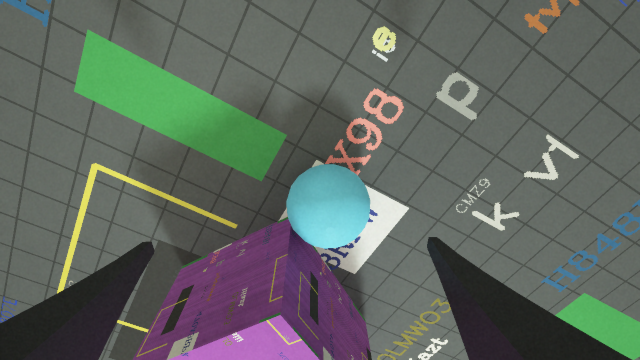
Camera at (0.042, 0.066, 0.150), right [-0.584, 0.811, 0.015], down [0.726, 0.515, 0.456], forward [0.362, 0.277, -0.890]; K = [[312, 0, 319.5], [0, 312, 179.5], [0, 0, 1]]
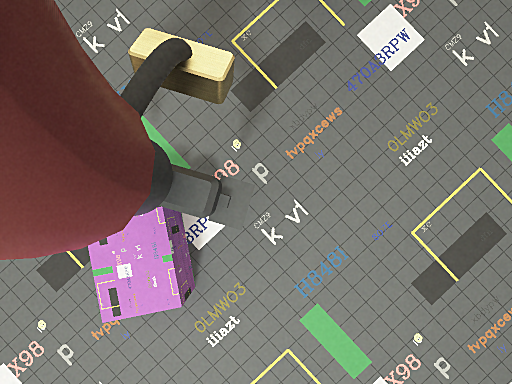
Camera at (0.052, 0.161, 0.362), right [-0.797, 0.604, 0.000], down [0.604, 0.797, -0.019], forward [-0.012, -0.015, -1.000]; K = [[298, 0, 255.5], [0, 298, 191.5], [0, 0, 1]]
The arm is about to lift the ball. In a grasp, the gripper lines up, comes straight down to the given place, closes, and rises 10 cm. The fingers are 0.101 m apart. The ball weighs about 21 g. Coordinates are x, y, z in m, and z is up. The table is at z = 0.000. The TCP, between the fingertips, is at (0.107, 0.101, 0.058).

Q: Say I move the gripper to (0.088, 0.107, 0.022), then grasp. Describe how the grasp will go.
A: A finger catches its edge, and pushes it aside.
